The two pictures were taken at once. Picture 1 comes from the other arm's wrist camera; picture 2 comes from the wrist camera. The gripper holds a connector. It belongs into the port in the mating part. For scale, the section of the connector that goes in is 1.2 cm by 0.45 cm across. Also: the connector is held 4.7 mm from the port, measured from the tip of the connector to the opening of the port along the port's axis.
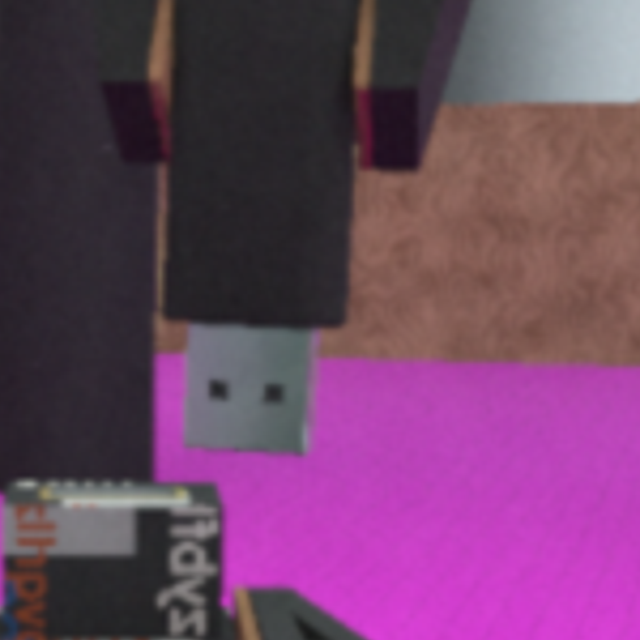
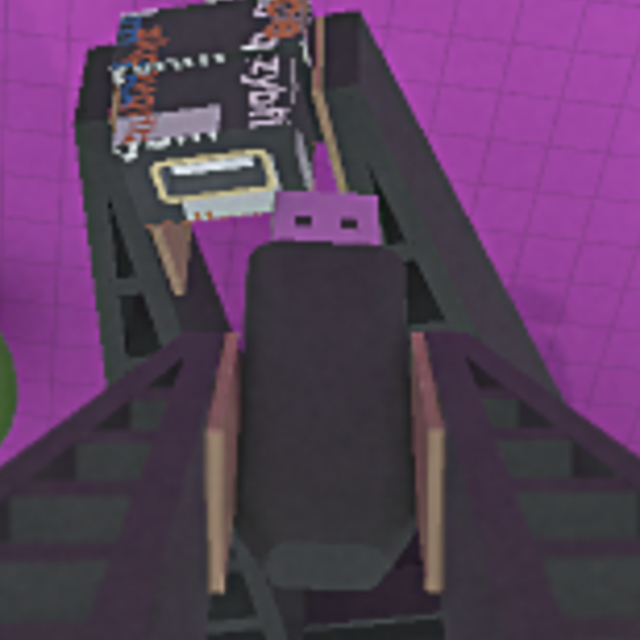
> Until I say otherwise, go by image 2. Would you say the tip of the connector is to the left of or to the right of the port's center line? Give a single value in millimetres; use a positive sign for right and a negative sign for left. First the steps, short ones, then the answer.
Tip at (324, 206), port at (213, 176)
Gap along the axis ≈ 4.7 mm
Pushed straight in, it lands at (326, 179)
Its miss has a component of 112.2 px right
Scale that way ≈ 8.52 px/mm
Offset = 112.2 / 8.52 = 13.2 mm
Final answer: 13.2

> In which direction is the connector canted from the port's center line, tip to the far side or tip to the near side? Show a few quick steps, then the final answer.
If it were straight, the connector would be seen about 43° from end-on
It's seen about 39° from end-on
Its rear end leans 43 - 39 = 4° to the near side, so its tip points to the far side
Final answer: Far side

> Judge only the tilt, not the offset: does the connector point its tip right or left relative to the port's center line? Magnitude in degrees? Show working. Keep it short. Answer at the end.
Tip at (324, 206)
50 mm back along its center line: (325, 542)
If it were straight, that would be at (308, 562)
The difference has a component of 14.4 px right
At about 10.59 px/mm, that's 14.4 / 10.59 = 1.4 mm
Its rear end leans asin(1.4 / 50) = 2° that way, so its tip points left
Final answer: Left, 2 deg

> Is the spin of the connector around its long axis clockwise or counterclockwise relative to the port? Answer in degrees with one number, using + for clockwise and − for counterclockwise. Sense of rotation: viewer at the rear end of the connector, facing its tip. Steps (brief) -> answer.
Across its tip, its midline runs from (273, 203) to (376, 209)
Matched to the port, that would run from (274, 214) to (375, 198)
So it's rolled about 15° clockwise
Final answer: 15
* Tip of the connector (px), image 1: (247, 450)
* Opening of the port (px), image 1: (112, 493)
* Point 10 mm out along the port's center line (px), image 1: (112, 391)
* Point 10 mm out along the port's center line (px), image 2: (206, 234)
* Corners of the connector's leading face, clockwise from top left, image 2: (274, 188), (378, 194), (374, 224), (271, 218)
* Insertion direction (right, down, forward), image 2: [0.01, -0.65, 0.76]
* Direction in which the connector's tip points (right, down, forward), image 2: [-0.02, -0.60, 0.80]
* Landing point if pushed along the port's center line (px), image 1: (247, 498)

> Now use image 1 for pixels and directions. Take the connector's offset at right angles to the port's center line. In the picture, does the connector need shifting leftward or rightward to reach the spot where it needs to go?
It needs shifting leftward.

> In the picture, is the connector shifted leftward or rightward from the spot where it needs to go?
It's shifted rightward.

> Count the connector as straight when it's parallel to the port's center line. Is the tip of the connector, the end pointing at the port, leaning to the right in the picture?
No

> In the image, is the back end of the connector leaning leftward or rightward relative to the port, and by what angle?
Rightward, 2°
